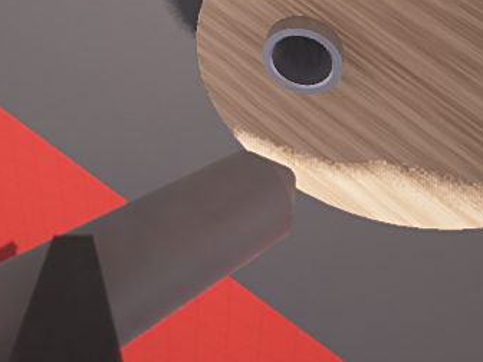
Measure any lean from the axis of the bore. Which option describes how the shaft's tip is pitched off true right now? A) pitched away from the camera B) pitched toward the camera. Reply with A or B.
A

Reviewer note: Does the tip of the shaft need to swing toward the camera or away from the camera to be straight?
The tip needs to swing 10° toward the camera.

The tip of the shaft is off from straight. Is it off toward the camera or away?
away

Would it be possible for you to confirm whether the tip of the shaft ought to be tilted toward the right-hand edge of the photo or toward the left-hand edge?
It ought to be tilted toward the left-hand edge.

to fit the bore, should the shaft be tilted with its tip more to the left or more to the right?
left

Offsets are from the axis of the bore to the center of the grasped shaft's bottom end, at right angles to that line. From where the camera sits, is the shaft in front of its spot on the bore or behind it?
in front

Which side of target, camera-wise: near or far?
Near.

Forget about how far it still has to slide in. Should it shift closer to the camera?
No

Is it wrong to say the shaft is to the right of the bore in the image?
No

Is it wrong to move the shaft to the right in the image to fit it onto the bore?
Yes

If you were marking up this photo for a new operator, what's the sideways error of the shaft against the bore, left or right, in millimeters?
Right, 1 mm
